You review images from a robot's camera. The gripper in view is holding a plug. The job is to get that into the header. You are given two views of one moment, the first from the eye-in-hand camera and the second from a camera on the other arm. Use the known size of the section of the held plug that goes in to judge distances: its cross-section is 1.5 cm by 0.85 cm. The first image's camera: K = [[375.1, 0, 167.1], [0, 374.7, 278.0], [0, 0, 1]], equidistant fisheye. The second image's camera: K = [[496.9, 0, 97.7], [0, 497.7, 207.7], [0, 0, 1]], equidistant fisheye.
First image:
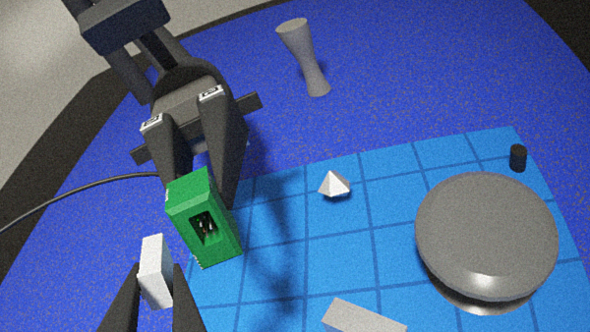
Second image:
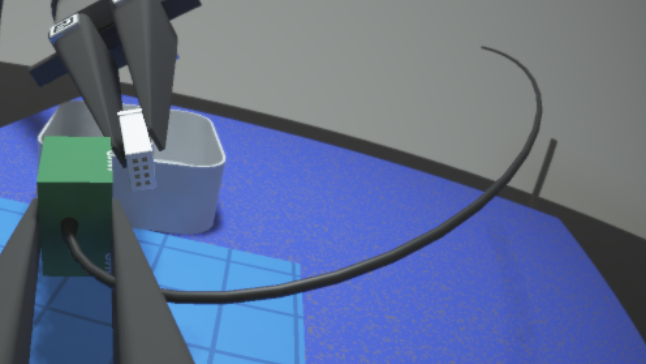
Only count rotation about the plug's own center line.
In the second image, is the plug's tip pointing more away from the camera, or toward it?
Toward
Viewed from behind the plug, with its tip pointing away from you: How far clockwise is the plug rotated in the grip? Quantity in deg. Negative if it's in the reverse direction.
-19
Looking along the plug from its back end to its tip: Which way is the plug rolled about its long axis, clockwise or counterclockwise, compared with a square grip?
Counterclockwise
